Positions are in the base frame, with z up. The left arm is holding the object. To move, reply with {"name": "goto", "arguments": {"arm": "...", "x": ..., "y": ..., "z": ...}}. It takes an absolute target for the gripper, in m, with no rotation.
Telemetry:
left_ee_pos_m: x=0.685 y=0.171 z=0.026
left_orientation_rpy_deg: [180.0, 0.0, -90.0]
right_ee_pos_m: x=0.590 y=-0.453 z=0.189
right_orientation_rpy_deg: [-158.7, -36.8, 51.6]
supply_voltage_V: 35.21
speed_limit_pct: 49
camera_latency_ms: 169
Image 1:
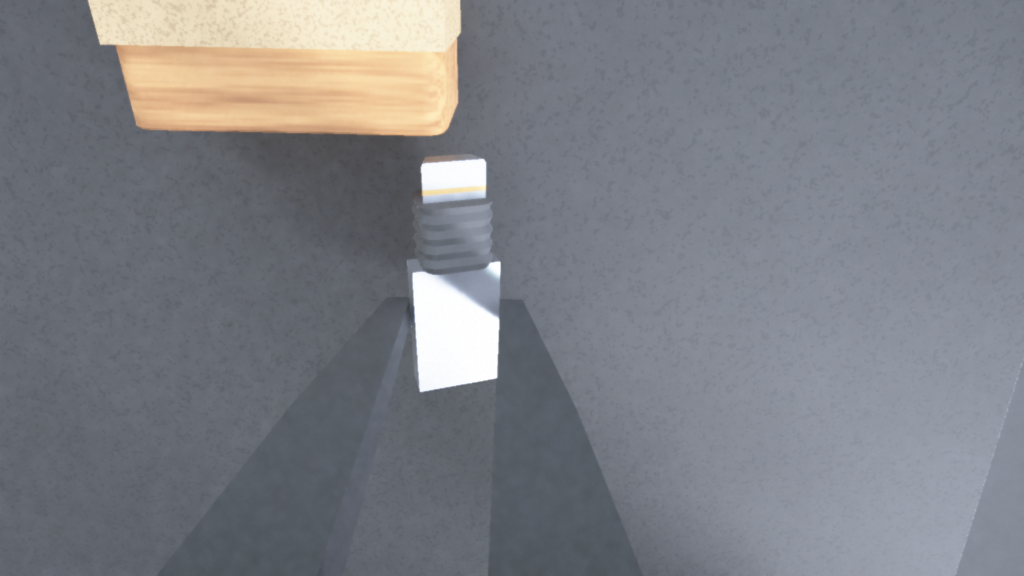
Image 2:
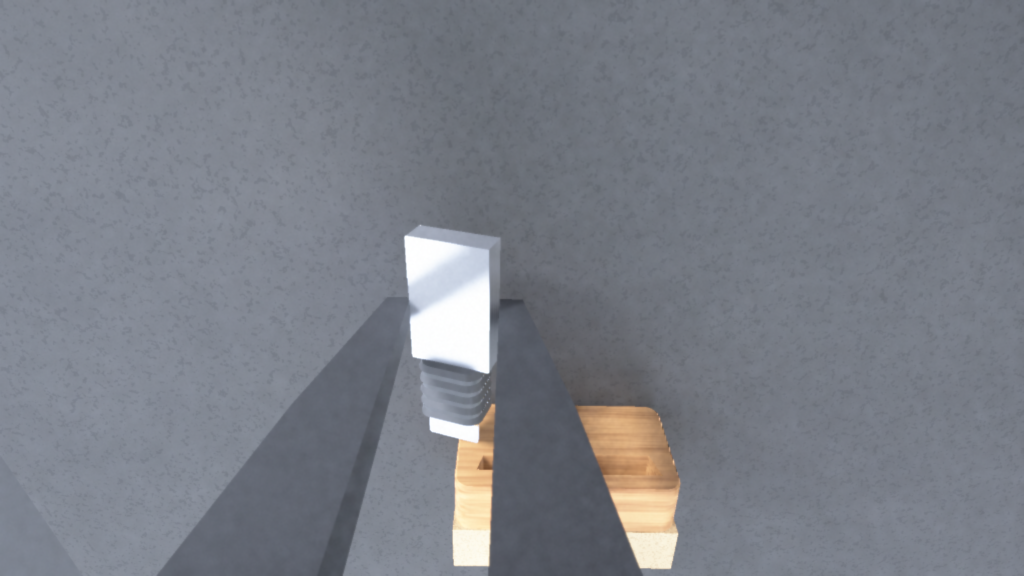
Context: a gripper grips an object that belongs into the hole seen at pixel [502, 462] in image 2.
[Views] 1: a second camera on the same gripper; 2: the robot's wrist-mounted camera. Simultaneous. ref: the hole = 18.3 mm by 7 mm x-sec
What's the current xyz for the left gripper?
x=0.685 y=0.171 z=0.026
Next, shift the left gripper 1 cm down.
{"name": "goto", "arguments": {"arm": "left", "x": 0.685, "y": 0.171, "z": 0.016}}
